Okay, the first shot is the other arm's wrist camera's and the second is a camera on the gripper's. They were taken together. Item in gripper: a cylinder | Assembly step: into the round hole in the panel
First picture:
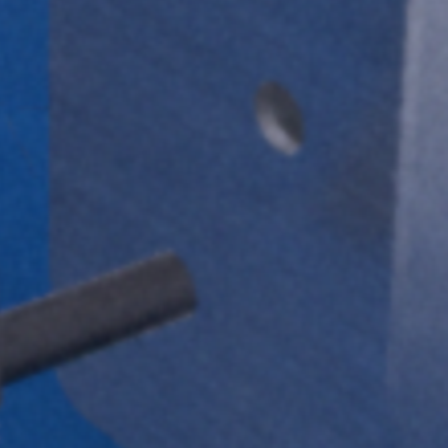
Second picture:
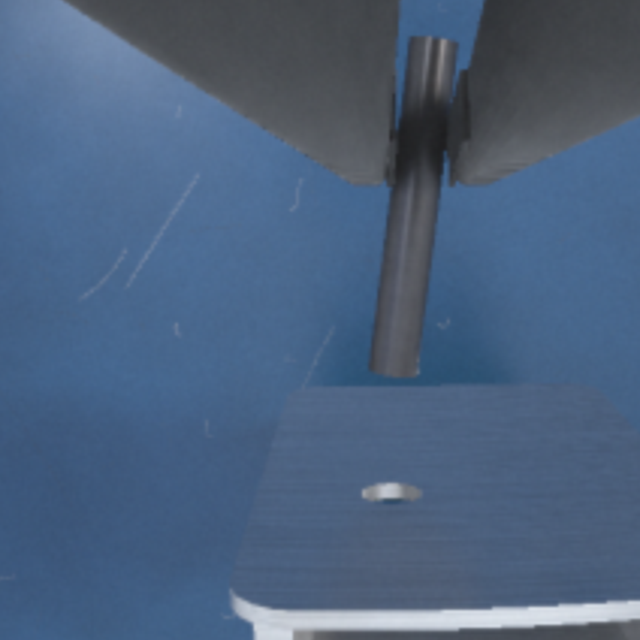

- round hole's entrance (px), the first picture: [279, 116]
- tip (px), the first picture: [178, 284]
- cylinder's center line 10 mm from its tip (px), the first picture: [66, 325]
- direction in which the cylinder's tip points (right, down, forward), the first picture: [0.85, -0.27, 0.45]
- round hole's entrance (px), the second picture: [391, 493]
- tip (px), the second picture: [392, 371]
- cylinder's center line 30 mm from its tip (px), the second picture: [427, 90]
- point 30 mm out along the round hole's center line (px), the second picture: [391, 185]
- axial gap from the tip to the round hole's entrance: 10 mm
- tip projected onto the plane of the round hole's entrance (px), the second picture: [392, 456]
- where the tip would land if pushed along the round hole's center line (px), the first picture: [272, 241]
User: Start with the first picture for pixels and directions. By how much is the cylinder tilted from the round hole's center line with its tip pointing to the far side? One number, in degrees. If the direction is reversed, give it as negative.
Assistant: -6
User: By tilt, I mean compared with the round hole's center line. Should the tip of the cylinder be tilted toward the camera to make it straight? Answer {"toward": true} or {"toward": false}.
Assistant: {"toward": false}
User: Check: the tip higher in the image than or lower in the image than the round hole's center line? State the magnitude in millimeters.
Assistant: lower, 9 mm
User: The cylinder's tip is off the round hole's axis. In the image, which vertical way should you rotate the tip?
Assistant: Up
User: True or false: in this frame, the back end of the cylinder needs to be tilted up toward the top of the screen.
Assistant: False
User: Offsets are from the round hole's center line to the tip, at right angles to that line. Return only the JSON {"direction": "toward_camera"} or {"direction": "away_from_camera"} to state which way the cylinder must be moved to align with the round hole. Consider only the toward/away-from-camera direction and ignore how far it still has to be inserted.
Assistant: {"direction": "toward_camera"}
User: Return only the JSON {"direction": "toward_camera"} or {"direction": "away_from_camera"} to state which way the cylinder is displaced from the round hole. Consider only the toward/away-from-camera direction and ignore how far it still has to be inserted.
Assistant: {"direction": "away_from_camera"}
